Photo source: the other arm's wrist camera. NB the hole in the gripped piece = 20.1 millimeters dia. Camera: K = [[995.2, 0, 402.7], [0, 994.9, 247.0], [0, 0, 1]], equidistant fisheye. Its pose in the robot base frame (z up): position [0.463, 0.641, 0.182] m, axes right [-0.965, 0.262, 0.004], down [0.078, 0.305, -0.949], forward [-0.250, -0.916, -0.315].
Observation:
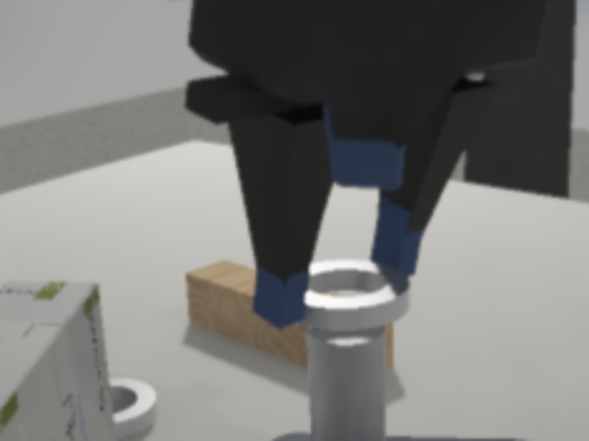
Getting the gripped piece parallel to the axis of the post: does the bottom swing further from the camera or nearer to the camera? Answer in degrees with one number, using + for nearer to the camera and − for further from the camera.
0

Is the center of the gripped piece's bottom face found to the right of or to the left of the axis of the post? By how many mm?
left, 0.2 mm

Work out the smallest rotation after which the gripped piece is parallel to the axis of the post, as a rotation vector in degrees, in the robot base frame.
[0, 0, 0]

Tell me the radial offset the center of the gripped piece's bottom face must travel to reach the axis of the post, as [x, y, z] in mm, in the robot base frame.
[-0.2, -0.4, 0.0]

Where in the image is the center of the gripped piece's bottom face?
(345, 306)

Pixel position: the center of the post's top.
(346, 328)

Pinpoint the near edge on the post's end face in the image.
(346, 344)

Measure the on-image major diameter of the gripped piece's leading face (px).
130 px

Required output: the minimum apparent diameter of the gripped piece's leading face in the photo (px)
48 px

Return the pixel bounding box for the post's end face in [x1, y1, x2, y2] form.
[307, 313, 385, 344]

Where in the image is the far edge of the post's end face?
(346, 313)

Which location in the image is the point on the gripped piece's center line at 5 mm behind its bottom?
(344, 286)

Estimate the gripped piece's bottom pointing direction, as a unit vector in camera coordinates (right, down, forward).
[0.00, 0.95, 0.32]

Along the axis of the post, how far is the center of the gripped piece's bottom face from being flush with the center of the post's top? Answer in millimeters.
5.8 mm

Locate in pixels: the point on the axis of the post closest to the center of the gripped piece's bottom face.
(345, 305)

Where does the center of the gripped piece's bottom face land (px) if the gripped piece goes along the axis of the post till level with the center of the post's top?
(345, 329)
